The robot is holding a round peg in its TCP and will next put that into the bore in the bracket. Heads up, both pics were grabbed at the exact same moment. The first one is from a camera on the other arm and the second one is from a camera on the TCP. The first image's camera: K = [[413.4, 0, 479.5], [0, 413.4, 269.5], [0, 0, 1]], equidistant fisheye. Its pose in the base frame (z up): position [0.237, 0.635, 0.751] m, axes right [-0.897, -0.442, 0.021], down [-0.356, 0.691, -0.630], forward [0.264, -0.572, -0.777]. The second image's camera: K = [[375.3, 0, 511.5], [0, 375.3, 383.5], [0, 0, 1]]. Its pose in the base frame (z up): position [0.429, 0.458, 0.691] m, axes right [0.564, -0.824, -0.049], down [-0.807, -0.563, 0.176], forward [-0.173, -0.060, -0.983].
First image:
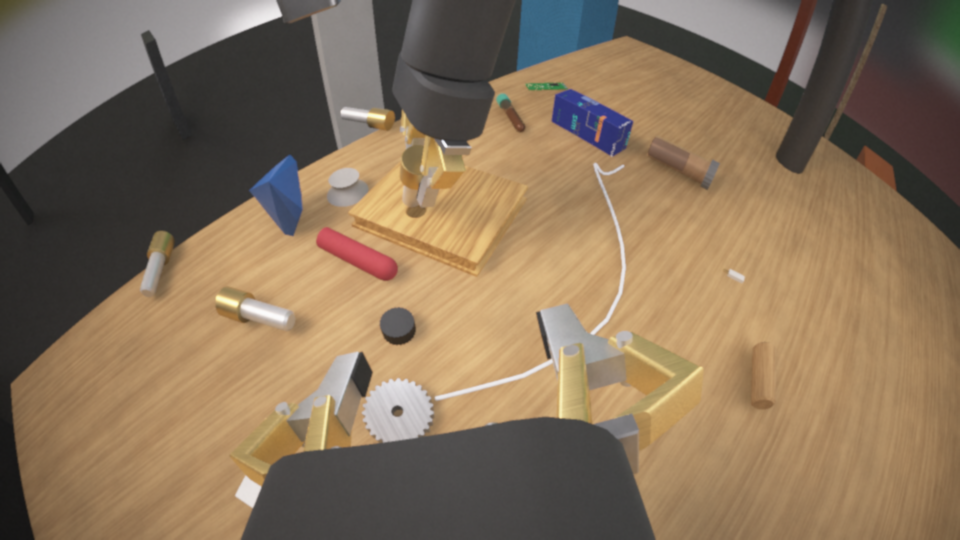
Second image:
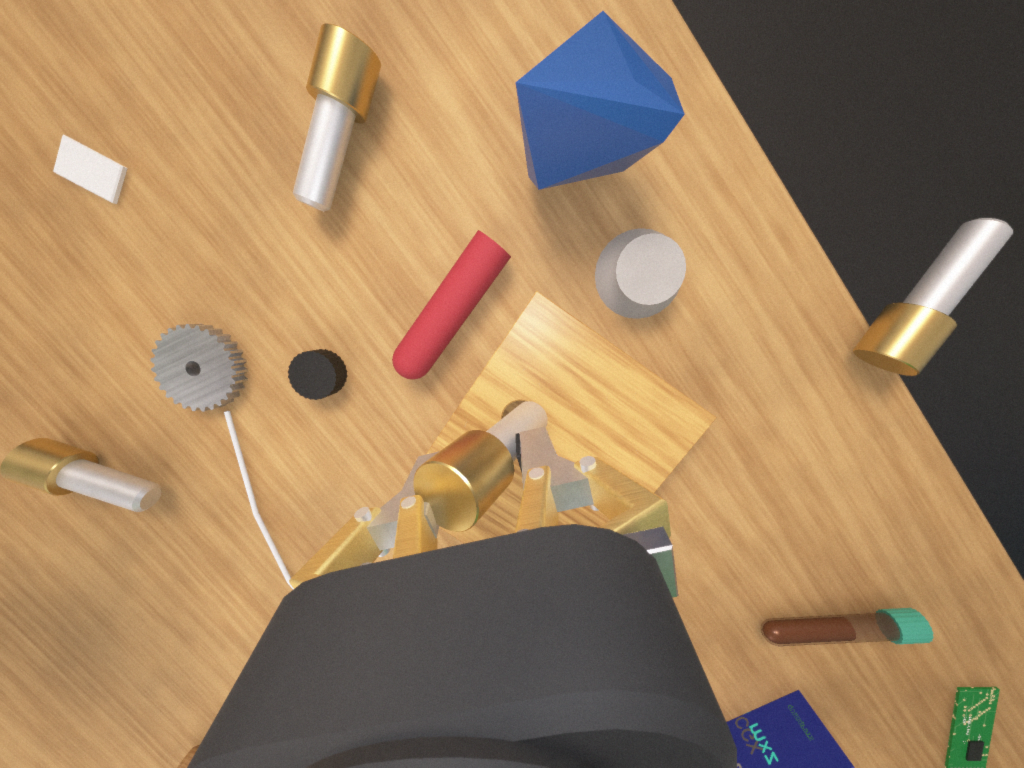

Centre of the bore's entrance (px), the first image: (416, 210)
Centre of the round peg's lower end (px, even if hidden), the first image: (411, 199)
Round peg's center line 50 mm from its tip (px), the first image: (416, 170)
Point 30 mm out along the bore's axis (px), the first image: (412, 182)
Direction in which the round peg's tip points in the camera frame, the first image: [-0.22, 0.27, 0.94]
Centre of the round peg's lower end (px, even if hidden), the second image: (533, 415)
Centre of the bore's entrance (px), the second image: (520, 418)
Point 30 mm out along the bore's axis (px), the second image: (517, 439)
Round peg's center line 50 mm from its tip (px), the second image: (471, 472)
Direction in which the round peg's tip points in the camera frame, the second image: [0.45, -0.30, 0.84]
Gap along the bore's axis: 6.9 mm
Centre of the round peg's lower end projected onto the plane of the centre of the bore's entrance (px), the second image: (533, 411)
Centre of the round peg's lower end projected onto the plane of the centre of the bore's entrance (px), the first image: (412, 206)
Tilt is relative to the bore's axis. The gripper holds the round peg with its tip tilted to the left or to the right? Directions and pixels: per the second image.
The tip is tilted to the right.
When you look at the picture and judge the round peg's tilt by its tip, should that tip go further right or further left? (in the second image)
The tip should go further left.
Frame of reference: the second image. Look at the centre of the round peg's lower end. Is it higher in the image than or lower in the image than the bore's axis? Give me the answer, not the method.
Higher
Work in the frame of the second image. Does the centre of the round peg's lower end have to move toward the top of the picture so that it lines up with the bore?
No
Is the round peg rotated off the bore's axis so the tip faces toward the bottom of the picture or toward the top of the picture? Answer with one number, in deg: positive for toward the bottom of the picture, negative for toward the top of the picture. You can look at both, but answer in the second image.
-9
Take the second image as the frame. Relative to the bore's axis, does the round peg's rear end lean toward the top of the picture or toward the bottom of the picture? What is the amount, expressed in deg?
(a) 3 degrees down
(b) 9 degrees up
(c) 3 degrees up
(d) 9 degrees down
d
